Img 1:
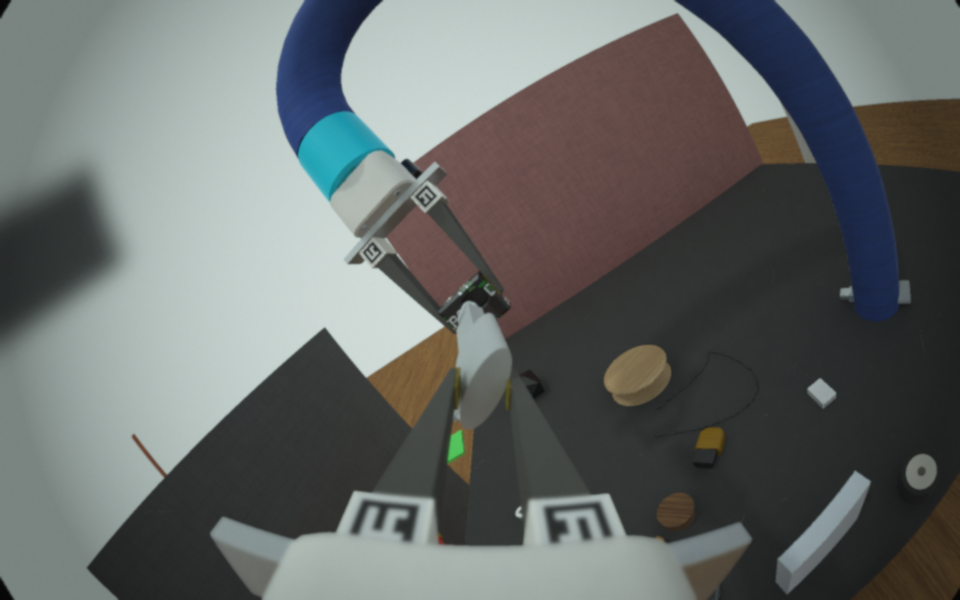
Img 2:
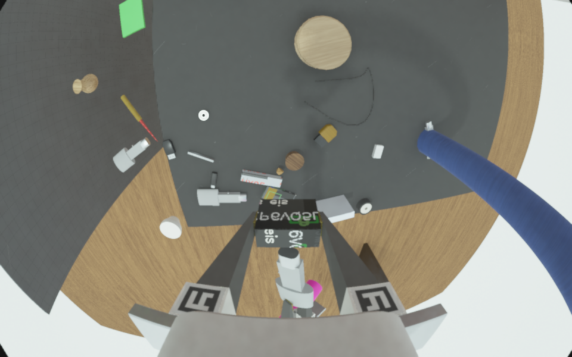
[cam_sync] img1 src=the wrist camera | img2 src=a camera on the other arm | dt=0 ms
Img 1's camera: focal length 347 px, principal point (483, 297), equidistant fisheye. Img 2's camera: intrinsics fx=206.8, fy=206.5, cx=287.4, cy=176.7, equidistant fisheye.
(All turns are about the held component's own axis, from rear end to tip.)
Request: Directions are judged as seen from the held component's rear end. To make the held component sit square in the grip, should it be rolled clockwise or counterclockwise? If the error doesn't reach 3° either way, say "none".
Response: Counterclockwise
